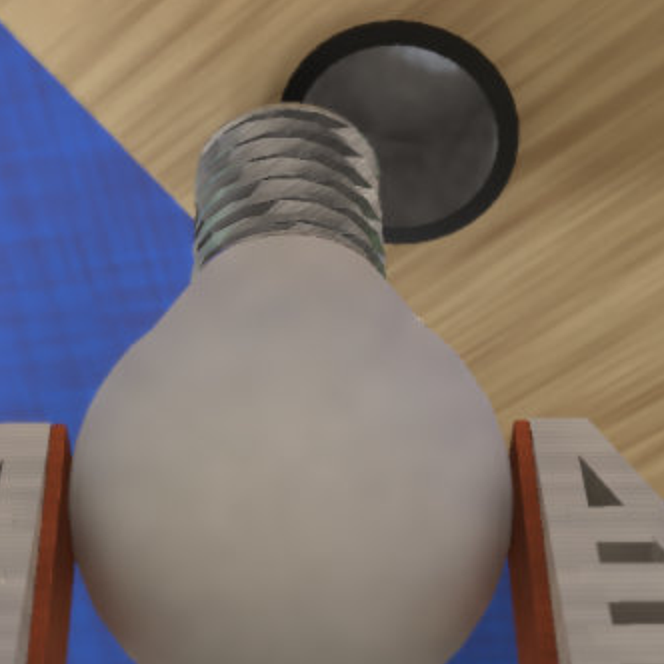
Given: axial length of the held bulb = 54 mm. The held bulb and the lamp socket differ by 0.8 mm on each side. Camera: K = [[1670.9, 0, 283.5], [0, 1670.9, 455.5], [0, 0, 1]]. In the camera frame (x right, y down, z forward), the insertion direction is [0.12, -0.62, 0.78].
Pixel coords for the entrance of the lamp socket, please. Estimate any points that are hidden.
(396, 139)
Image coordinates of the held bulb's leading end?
(287, 169)
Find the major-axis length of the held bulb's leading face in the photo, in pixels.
169 px
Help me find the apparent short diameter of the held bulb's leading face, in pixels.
126 px
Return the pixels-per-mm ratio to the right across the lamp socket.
10.9
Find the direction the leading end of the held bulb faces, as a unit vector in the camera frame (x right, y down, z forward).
[0.00, -0.79, 0.62]
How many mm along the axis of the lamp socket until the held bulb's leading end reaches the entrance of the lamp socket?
5 mm
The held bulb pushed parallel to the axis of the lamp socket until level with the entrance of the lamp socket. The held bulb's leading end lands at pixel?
(293, 145)
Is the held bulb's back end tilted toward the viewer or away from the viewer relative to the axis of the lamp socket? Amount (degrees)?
away, 12°
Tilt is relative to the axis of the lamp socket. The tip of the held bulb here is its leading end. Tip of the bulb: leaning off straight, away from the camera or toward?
Toward
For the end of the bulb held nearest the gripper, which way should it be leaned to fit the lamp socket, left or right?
left
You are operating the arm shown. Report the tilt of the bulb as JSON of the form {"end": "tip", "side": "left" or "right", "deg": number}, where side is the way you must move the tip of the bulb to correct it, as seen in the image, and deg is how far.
{"end": "tip", "side": "right", "deg": 9}
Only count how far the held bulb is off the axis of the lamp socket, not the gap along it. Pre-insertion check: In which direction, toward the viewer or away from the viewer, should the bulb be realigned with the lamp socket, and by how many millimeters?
Toward the viewer, 3 mm
